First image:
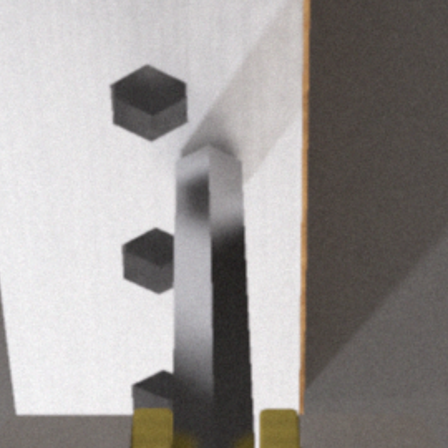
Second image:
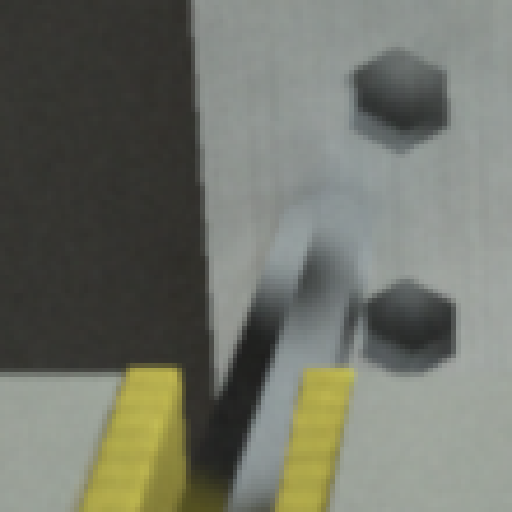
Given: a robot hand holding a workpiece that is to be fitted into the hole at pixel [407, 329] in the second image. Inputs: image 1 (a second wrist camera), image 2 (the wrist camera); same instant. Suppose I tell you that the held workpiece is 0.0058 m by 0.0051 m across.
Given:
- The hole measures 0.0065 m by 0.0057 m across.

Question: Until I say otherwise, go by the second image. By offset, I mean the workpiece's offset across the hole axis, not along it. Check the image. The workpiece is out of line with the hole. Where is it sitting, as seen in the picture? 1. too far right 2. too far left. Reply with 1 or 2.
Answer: 2
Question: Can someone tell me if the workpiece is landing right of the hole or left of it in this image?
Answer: It's landing left of it.
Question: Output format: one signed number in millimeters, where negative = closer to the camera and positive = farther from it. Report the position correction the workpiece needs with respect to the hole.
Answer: 5.0
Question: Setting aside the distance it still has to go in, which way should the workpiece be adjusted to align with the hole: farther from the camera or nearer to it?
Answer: Farther
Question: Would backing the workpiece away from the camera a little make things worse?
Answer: No
